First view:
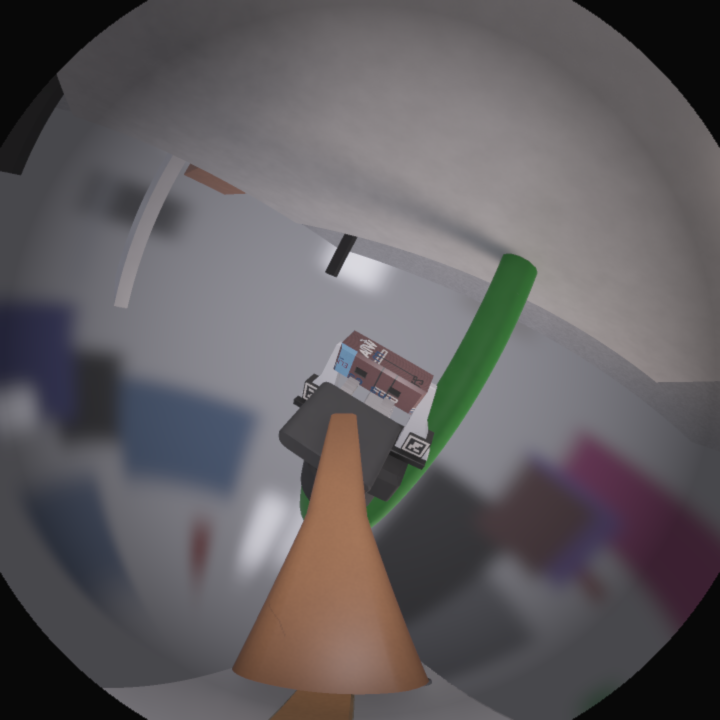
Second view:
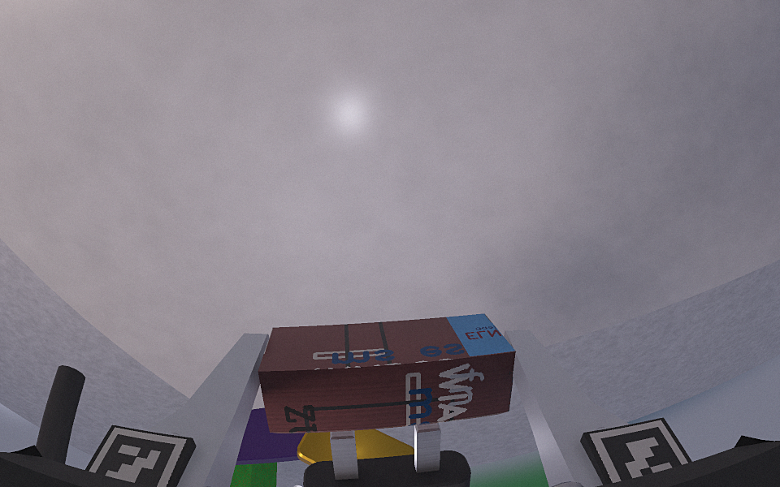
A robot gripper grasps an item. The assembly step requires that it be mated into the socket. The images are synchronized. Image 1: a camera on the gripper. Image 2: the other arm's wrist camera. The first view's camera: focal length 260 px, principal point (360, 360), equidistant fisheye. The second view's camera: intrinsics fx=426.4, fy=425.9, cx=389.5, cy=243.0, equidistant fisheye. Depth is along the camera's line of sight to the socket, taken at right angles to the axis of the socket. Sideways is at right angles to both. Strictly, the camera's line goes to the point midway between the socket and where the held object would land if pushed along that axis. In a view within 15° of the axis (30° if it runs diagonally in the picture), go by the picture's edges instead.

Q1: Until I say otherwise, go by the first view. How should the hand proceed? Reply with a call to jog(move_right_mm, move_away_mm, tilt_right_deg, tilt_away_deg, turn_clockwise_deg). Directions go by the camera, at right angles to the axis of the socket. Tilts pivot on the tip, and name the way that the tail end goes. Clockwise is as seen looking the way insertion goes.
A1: jog(-0.1, -0.1, 0, -1, 0)
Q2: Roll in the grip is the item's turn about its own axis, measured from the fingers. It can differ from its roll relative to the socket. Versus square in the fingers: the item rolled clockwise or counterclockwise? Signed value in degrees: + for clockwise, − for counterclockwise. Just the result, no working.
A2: 18
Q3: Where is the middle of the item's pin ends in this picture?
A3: (371, 391)
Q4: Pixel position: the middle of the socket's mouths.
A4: (377, 382)
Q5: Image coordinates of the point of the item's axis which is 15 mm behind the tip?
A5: (359, 409)
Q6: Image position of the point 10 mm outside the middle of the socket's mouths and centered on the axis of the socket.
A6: (370, 393)
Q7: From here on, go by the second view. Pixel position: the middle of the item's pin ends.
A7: (385, 429)
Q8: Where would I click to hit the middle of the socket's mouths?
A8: (384, 404)
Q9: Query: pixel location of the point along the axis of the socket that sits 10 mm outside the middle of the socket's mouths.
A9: (385, 435)
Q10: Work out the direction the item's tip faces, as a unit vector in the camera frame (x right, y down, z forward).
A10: [-0.03, -0.97, -0.22]
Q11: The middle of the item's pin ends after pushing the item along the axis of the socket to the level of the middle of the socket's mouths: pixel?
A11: (384, 405)
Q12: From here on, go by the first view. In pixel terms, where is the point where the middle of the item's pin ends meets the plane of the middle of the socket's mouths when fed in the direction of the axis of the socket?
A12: (377, 382)
